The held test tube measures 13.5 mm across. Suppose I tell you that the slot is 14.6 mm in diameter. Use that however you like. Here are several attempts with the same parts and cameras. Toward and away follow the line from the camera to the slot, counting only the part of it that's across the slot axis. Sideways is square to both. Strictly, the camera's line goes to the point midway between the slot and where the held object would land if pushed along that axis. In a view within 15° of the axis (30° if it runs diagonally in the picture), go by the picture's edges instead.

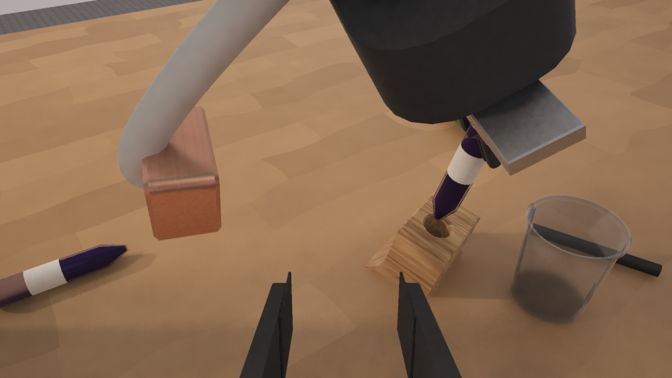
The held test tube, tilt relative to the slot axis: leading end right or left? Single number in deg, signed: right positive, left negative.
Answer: -1
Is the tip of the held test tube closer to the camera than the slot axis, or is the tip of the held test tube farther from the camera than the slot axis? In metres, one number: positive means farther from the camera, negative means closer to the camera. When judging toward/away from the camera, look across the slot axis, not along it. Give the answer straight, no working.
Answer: +0.0041
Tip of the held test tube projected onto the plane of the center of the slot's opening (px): (436, 218)

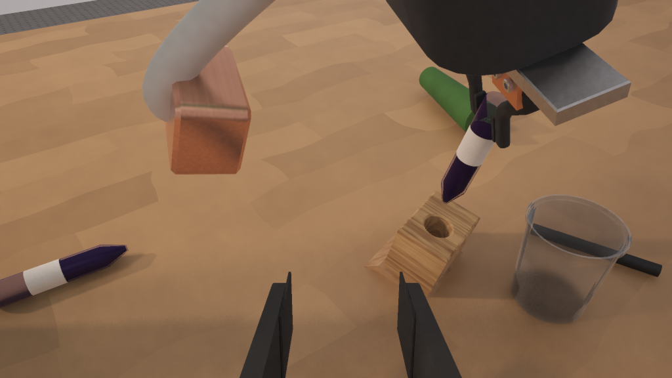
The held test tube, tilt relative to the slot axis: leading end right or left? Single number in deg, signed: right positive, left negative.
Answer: -2
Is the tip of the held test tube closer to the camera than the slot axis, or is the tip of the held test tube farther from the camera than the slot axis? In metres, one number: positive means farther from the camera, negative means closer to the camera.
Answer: +0.0164
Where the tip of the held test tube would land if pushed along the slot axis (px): (443, 204)

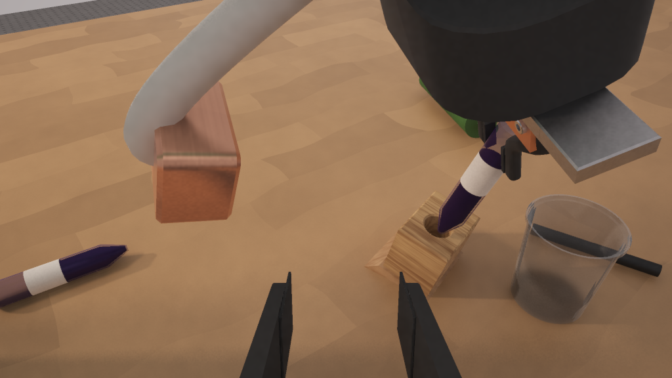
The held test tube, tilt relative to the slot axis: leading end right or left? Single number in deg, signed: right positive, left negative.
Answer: -6
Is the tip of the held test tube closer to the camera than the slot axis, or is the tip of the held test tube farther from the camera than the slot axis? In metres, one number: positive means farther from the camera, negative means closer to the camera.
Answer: -0.0050
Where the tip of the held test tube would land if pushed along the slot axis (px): (439, 233)

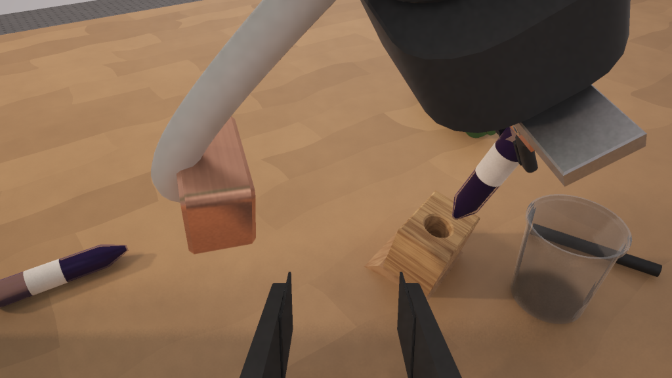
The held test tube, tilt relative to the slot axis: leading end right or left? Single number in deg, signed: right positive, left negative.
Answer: -8
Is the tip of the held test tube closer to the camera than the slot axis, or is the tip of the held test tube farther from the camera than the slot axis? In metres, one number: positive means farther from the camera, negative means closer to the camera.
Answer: +0.0056
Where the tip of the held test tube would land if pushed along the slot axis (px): (451, 223)

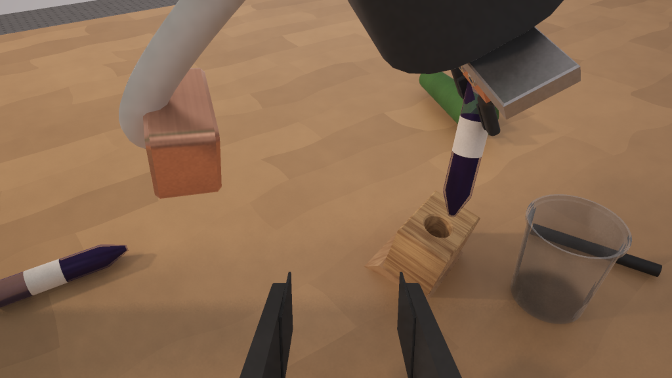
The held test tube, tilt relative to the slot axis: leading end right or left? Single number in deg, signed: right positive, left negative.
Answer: +12
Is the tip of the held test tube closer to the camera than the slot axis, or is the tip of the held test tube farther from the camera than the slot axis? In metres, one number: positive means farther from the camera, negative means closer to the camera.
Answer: -0.0022
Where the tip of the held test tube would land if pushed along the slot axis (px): (443, 231)

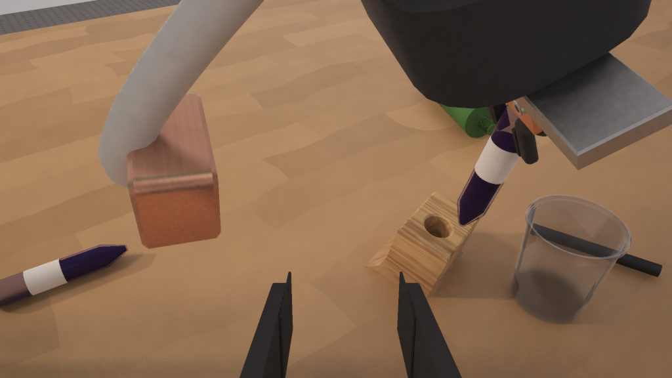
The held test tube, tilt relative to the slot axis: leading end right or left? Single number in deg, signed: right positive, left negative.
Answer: 0
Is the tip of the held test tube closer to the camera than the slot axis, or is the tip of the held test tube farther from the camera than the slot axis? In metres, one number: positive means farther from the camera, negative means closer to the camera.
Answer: -0.0094
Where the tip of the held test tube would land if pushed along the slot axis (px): (449, 246)

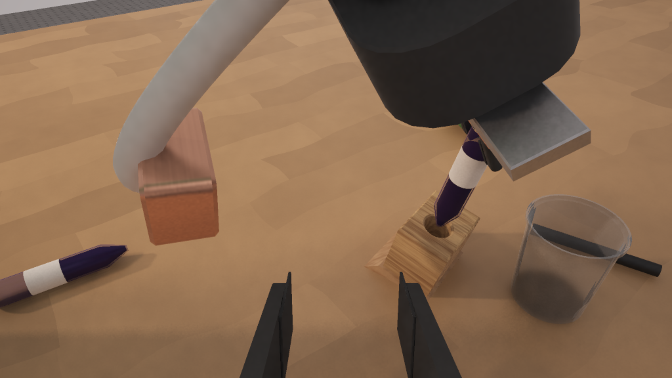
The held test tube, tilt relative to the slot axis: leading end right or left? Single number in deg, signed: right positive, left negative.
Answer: 0
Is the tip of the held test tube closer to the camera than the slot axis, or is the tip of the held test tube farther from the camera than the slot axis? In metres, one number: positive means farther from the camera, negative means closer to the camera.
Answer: 0.0000
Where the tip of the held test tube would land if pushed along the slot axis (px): (438, 225)

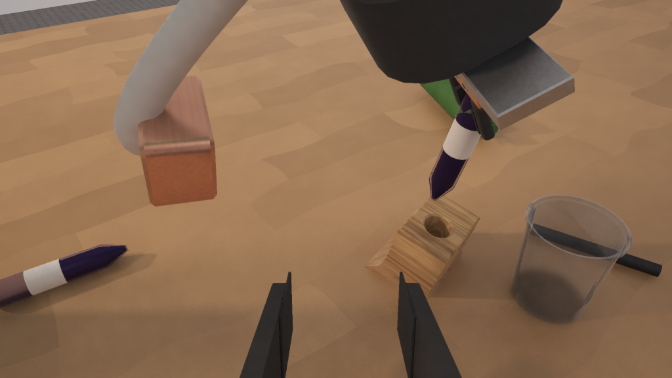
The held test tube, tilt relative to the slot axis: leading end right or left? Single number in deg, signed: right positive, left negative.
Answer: 0
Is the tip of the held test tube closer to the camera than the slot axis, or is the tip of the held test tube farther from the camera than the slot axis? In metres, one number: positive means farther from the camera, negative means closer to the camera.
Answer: +0.0096
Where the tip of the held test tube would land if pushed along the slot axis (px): (429, 207)
